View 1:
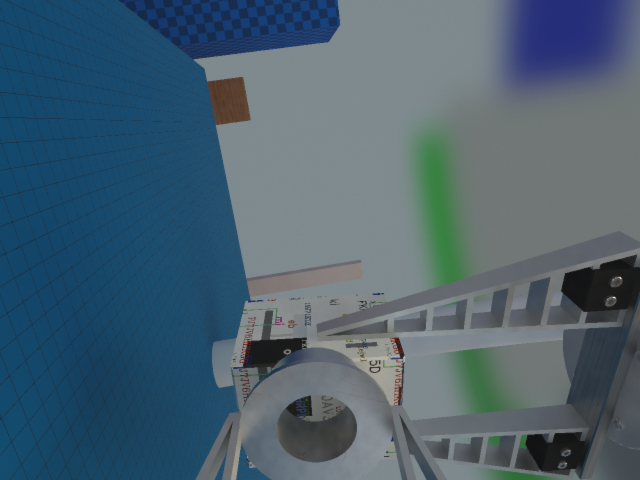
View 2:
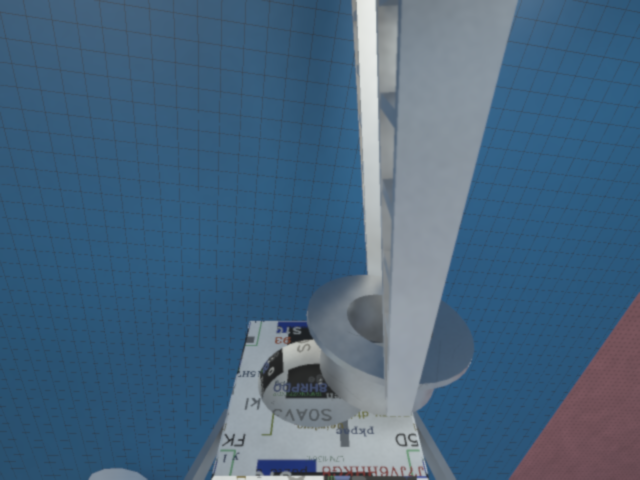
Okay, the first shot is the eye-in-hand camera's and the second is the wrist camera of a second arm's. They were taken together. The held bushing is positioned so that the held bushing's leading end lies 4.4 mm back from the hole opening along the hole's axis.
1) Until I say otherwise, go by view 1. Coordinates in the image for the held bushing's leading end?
[315, 391]
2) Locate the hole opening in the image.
[316, 419]
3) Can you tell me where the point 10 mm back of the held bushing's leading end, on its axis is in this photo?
[316, 411]
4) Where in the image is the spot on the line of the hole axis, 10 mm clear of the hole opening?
[317, 442]
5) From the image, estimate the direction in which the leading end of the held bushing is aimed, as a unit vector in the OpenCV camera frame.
[-0.03, -0.27, 0.96]
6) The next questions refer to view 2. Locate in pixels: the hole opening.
[315, 377]
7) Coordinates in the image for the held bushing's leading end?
[376, 367]
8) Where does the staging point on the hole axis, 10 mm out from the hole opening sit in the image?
[315, 353]
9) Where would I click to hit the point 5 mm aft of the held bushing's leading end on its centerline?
[379, 355]
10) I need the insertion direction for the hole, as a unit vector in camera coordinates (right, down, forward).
[0.00, 0.89, 0.45]
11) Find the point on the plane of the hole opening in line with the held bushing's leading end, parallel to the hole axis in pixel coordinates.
[375, 378]
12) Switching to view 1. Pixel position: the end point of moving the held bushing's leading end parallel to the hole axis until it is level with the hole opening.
[315, 382]
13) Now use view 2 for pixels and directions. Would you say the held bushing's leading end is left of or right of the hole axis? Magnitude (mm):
18.3 mm right
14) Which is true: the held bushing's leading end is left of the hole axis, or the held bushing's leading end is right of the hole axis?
Right
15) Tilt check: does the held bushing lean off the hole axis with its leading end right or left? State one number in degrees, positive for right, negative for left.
-9
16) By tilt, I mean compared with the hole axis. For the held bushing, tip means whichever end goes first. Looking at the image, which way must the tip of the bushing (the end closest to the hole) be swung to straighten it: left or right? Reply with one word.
right
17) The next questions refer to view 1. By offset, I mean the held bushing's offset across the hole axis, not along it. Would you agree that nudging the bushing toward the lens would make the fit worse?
Yes
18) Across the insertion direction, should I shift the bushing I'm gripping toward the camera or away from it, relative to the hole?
I should shift it away from the camera.
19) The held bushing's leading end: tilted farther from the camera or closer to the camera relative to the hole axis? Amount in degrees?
9° farther
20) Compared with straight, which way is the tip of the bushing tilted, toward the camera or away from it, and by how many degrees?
Away from the camera, 9°
